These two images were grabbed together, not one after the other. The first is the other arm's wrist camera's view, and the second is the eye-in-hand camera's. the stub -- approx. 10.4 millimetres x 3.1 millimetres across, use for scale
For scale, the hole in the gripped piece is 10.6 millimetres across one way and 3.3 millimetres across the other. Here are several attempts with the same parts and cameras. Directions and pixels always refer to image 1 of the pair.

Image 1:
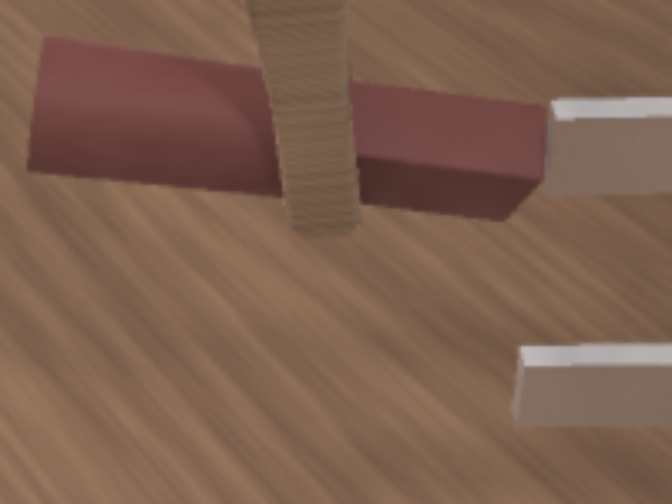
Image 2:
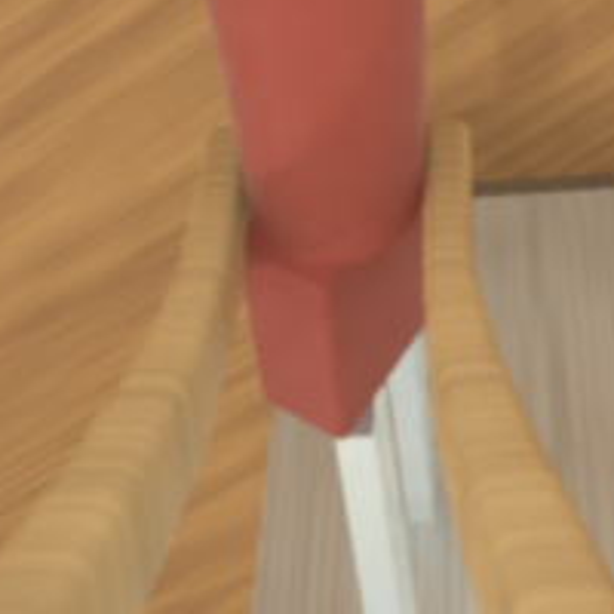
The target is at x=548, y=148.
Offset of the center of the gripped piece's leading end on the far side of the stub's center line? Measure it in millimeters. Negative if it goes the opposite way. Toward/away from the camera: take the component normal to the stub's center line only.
1.3
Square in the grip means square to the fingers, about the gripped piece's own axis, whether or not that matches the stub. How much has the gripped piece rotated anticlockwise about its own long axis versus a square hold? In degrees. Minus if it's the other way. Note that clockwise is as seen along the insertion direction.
-32
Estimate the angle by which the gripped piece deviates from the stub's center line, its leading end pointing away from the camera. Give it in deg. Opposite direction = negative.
3
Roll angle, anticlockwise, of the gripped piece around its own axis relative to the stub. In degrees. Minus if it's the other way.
-32
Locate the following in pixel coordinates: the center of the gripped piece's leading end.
x=525, y=165

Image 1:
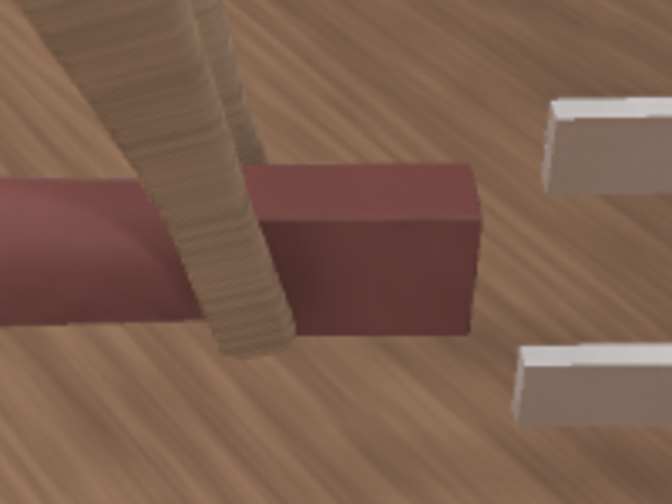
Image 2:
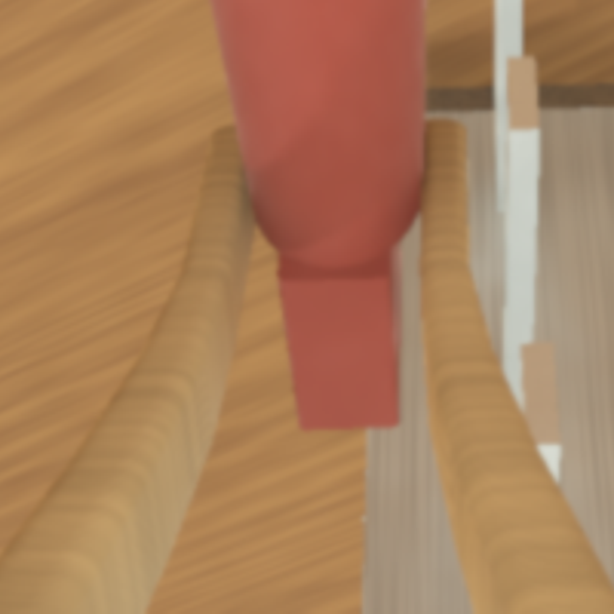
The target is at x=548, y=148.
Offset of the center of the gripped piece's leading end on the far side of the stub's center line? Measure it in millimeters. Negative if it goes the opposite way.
-13.0
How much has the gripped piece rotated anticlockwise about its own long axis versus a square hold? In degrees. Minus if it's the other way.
0
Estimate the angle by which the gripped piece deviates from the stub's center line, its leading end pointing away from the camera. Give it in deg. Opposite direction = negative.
0
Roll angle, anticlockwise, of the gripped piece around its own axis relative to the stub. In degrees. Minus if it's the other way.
0
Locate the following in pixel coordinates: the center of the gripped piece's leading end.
x=470, y=249

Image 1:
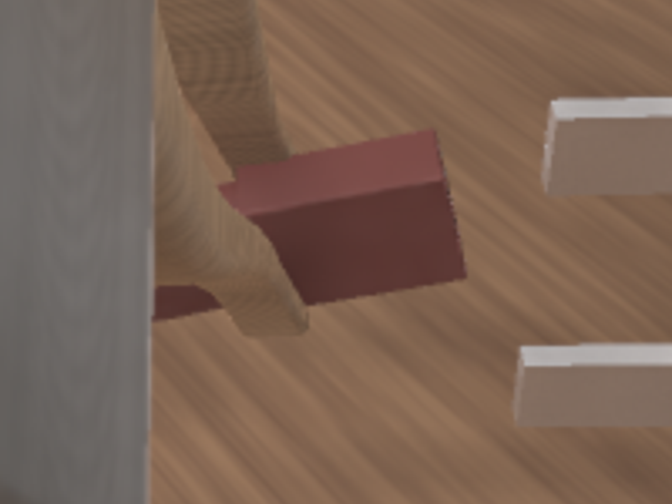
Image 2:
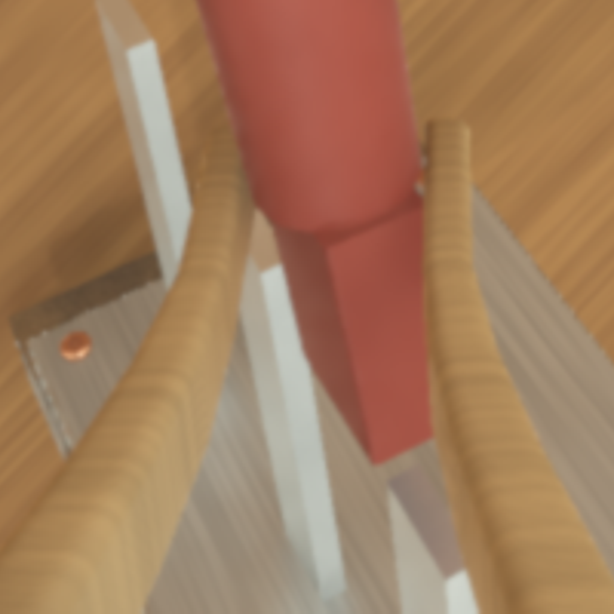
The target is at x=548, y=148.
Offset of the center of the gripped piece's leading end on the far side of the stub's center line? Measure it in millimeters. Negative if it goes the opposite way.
4.9
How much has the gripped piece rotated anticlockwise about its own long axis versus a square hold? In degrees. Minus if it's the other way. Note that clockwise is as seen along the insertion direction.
26
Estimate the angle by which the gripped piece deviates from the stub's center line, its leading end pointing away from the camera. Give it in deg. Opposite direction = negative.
-9
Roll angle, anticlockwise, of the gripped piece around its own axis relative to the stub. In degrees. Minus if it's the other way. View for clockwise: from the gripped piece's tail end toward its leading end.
-2
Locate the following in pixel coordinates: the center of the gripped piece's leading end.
x=452, y=203

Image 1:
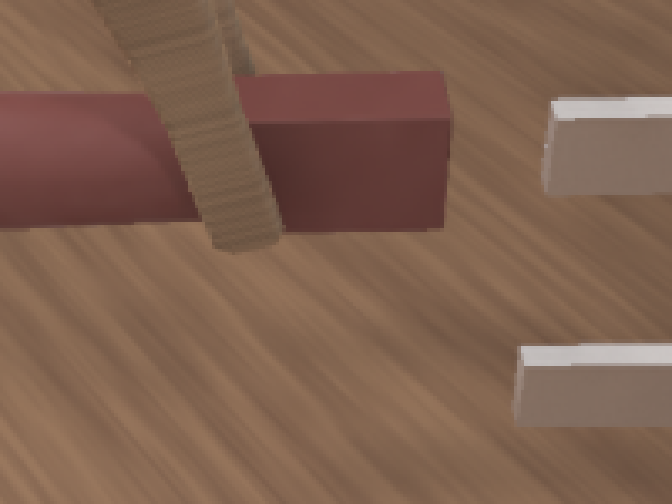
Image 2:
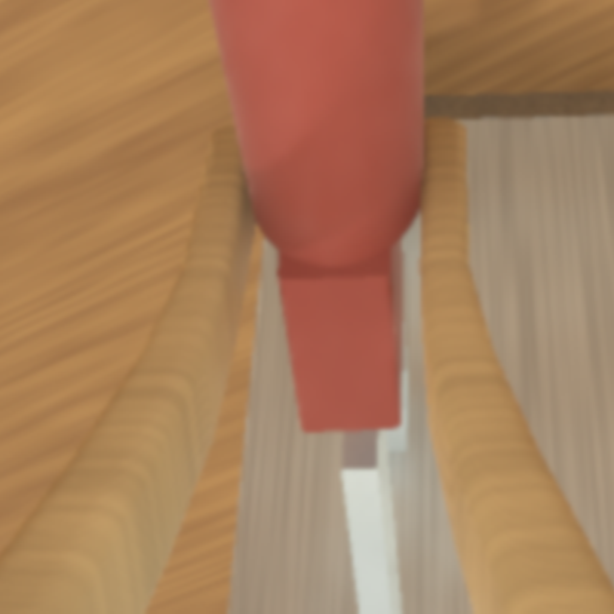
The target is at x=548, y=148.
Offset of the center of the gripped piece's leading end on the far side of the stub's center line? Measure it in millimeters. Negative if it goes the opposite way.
0.0
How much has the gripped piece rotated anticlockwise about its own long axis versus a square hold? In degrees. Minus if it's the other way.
0
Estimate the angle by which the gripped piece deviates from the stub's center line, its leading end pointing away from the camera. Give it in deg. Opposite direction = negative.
0
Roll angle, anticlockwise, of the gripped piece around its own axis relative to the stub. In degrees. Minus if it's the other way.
0
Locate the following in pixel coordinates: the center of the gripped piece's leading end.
x=443, y=150
